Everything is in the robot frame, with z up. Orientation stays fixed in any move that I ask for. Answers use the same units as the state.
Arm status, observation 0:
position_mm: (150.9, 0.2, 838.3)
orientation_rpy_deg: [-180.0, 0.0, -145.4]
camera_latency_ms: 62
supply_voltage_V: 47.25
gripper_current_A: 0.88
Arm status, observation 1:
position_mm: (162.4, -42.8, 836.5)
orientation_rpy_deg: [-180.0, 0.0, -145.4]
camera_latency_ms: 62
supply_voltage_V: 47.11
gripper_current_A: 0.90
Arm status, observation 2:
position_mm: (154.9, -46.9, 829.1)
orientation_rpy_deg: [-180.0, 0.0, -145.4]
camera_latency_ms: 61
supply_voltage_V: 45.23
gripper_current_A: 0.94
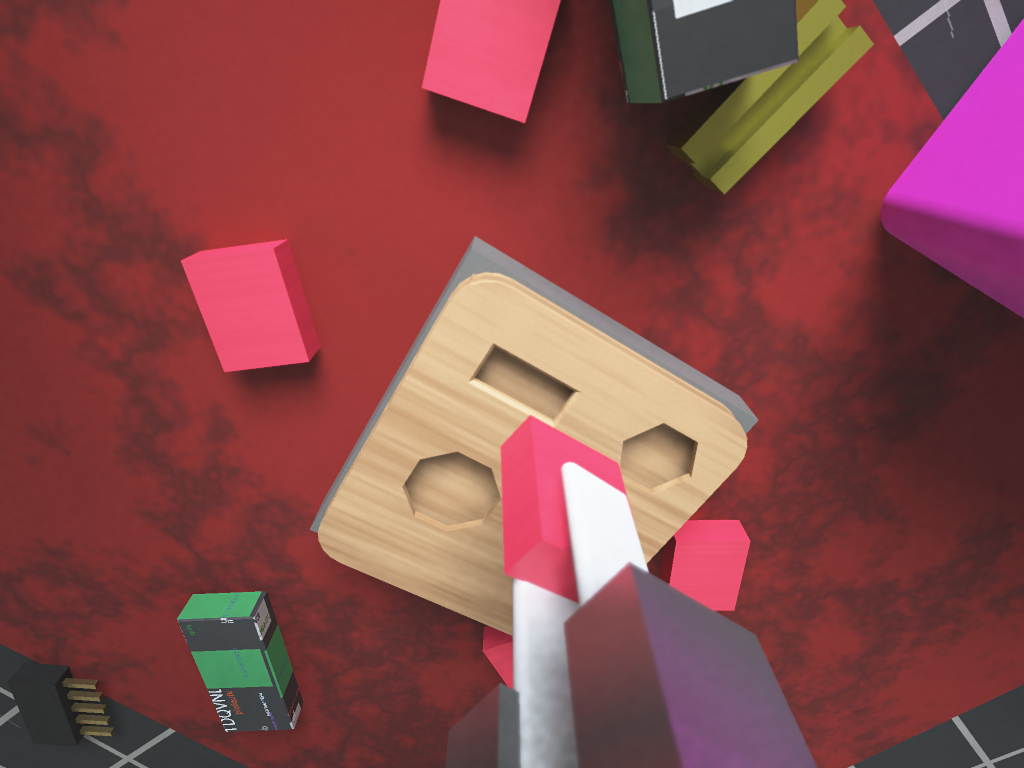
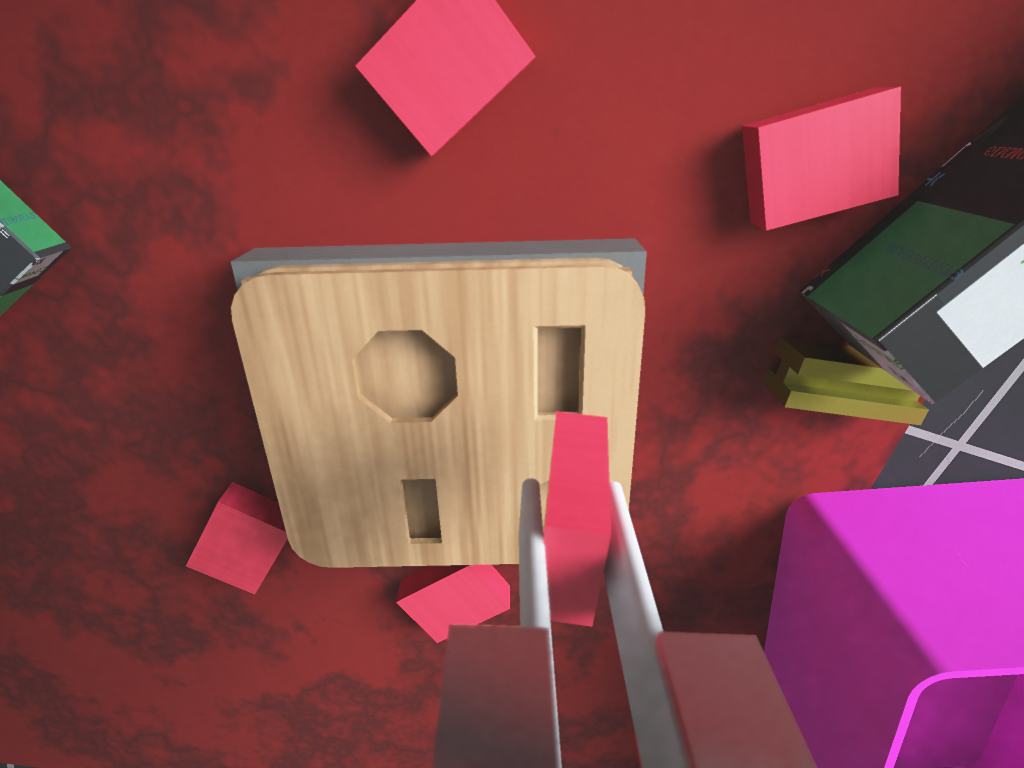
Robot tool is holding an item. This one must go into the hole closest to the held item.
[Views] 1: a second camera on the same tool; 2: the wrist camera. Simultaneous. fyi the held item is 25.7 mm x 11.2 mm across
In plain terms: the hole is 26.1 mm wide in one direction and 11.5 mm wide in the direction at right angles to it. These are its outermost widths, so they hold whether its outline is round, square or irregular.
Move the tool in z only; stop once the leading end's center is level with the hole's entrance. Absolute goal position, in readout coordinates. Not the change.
(154.9, -46.9, 799.9)
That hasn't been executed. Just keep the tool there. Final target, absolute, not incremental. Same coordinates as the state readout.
(154.9, -46.9, 829.1)
